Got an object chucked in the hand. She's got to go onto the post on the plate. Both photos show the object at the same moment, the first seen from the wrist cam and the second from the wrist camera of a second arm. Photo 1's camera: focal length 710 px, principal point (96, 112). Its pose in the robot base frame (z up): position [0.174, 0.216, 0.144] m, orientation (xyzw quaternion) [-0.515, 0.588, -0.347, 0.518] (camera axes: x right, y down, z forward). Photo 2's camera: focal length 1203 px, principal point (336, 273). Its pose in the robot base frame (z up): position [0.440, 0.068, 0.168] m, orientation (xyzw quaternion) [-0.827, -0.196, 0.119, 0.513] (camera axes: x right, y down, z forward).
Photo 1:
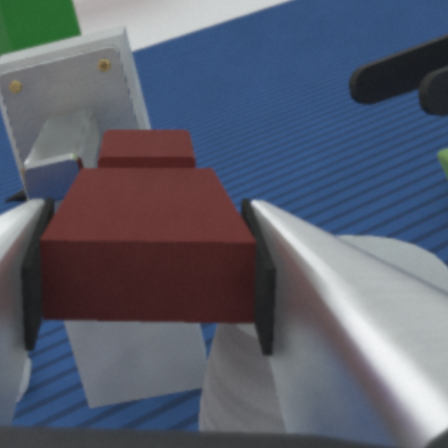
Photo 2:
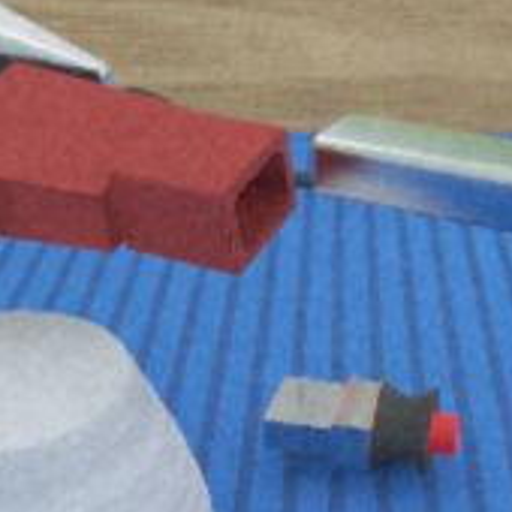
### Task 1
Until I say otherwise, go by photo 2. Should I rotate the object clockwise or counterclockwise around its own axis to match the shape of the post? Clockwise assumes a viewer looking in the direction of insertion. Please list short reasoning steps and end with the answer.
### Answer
Across its leading end, its midline runs from (255, 158) to (270, 241)
Matched to the post, that would run from (261, 152) to (264, 247)
So it's rolled about 13° clockwise
Final answer: counterclockwise
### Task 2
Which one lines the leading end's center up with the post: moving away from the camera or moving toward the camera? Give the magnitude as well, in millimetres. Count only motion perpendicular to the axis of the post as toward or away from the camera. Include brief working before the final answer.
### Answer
Photo 2: leading end at (263, 201), post at (329, 152)
Photo 1: leading end at (146, 162), post at (54, 180)
Let g be the gap along the axis, d the offset away from photo 2's camera, and s the offset downward in photo 2
s ≈ 10.5 mm
In photo 2 it looks 9.5 mm out along the axis: 0.91 g - 0.42 d + 0.01 s = 9.5
In photo 1 it looks -12.4 mm out along the axis: 0.36 g + 0.8 d + 0.48 s = -12.4
Solving: g = 0.2 mm, d = -21.9 mm
Final answer: away, 21.9 mm
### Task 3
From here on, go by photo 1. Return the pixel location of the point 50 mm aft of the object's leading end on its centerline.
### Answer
(146, 246)
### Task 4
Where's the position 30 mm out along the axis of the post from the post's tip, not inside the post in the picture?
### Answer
(37, 227)
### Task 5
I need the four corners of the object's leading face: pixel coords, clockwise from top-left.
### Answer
(103, 129), (190, 129), (189, 194), (104, 193)
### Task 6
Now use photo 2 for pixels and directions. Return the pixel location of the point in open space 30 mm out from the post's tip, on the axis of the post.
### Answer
(191, 127)
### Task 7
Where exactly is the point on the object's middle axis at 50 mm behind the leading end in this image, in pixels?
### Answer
(26, 152)
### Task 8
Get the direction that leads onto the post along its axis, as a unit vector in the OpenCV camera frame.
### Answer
[0.89, 0.20, -0.40]
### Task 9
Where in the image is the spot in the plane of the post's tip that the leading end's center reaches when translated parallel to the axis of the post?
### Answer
(263, 201)
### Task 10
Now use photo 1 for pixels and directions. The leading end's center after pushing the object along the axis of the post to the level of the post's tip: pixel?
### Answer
(146, 161)
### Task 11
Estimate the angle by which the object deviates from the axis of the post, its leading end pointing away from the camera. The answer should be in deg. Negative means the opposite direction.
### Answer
0
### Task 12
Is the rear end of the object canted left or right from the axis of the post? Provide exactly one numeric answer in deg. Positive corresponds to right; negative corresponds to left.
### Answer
0
